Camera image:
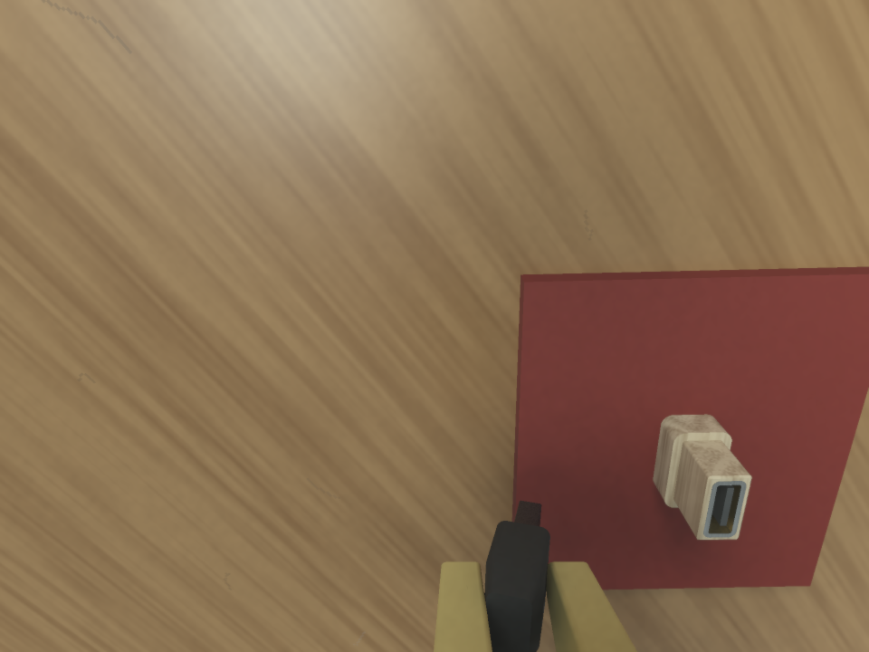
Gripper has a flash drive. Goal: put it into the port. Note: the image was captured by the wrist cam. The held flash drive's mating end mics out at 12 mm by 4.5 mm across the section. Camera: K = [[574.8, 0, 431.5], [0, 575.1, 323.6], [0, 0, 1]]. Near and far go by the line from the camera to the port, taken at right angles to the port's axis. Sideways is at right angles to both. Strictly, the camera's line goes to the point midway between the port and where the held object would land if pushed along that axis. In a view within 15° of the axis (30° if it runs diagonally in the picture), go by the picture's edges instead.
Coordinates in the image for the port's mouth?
(724, 509)

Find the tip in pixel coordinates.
(528, 527)

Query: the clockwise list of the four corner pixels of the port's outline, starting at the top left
(717, 485), (741, 484), (731, 533), (707, 533)

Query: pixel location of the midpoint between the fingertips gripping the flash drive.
(513, 576)

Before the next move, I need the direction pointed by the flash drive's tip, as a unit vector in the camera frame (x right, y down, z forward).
[0.27, -0.23, 0.93]

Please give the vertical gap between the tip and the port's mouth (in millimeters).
1.5

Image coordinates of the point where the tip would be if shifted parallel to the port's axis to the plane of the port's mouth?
(527, 522)

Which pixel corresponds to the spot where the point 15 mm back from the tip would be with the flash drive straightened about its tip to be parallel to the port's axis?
(541, 585)

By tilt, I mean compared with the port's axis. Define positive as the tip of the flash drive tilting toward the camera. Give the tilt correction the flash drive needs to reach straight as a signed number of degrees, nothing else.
14

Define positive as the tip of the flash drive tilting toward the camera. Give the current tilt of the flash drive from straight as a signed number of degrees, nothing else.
-14

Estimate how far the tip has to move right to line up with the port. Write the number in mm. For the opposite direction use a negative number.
37.6

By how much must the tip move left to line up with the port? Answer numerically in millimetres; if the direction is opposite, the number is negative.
-37.6

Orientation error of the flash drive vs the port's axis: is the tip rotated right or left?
right

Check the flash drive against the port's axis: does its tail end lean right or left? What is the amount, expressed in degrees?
11 deg left

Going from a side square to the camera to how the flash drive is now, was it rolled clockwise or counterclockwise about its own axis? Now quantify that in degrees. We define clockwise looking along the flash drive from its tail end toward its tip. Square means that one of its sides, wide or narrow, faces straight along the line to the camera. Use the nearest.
7 deg counterclockwise

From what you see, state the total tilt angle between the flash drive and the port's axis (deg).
18
